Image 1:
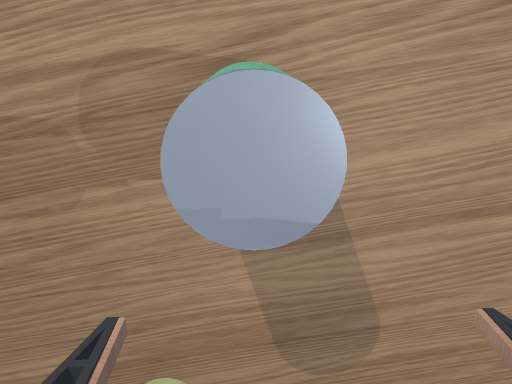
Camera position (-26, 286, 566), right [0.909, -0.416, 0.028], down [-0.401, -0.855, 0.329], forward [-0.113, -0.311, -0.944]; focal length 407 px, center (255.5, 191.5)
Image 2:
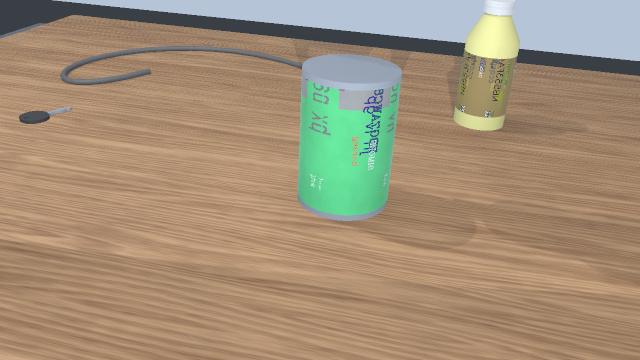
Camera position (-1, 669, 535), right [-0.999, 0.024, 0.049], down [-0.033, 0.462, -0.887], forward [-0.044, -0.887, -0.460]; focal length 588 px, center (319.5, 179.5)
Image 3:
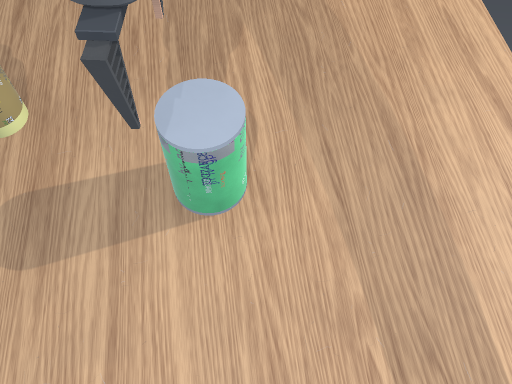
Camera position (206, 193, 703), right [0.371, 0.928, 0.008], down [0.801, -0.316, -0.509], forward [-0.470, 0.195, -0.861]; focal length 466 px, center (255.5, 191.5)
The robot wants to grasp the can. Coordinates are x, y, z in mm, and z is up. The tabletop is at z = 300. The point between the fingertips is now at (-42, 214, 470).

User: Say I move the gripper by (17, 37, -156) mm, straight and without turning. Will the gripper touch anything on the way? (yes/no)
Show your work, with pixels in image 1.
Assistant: Path of the gripper's tip: (302, 320) to (270, 104)
Height above the table: 170 mm to 13 mm
After 96 mm, a finger hits the can at (164, 167).
Answer: yes
